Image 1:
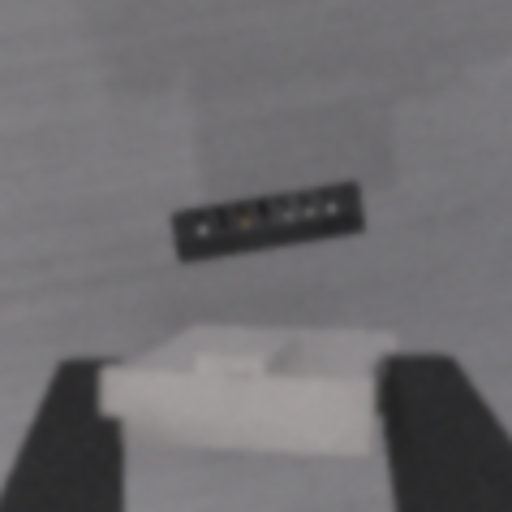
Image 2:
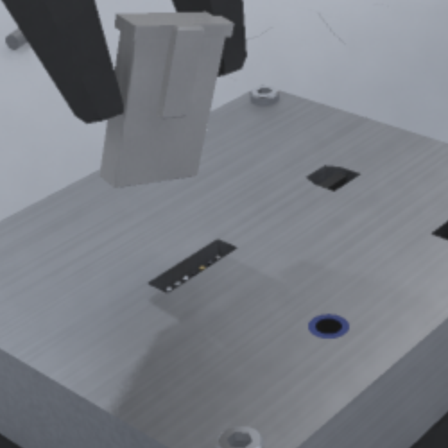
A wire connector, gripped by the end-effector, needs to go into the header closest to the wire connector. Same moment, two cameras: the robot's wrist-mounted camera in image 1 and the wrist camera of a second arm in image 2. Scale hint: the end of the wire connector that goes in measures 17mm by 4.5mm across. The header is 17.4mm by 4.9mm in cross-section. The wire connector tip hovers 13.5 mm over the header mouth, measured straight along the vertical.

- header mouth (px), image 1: (268, 222)
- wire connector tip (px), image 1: (293, 355)
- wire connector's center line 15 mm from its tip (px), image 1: (261, 385)
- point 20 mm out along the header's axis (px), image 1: (287, 268)
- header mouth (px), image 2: (193, 265)
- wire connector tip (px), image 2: (149, 176)
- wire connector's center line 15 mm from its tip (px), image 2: (164, 88)
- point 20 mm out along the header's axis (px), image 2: (183, 156)
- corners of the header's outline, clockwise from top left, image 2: (146, 283), (217, 238), (238, 247), (167, 293)
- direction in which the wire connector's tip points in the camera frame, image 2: [-0.22, 0.80, 0.56]
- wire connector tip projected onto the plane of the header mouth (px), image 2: (157, 247)
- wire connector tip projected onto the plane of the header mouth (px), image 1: (280, 316)

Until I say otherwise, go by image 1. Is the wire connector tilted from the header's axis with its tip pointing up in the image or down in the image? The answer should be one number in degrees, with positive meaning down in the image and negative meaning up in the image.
+6.1

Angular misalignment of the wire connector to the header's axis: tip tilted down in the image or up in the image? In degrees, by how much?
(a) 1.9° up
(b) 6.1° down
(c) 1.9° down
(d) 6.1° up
b

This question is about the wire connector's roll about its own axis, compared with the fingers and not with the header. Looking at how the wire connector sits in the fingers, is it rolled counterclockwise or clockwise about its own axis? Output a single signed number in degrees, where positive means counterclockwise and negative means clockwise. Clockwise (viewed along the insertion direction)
-0.8

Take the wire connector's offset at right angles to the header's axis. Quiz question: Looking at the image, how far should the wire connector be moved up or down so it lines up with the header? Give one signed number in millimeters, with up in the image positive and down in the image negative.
+8.7 mm

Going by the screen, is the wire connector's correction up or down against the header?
The correction is up on the screen.

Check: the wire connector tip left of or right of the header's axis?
right

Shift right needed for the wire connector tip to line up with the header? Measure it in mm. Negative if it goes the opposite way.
-1.2

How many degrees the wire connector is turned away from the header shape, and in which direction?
9.1° clockwise
